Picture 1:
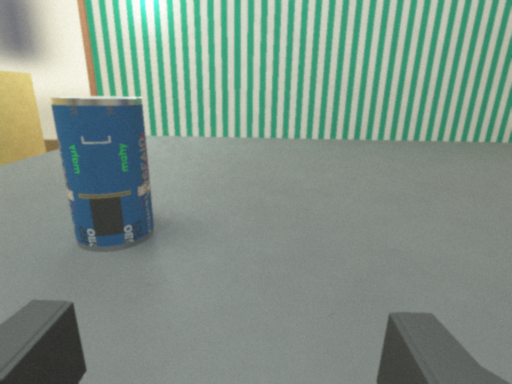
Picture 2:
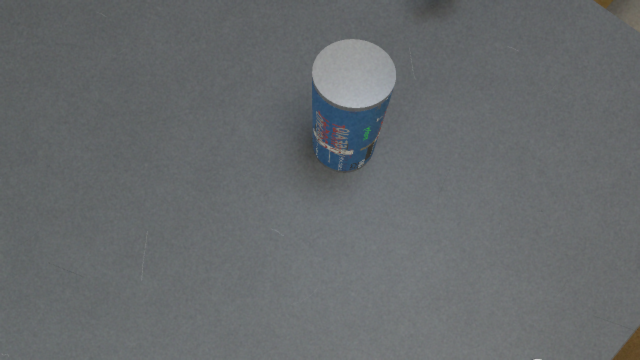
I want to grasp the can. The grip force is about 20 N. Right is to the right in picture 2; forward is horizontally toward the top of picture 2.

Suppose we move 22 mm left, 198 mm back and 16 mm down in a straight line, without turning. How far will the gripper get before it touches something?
All the way
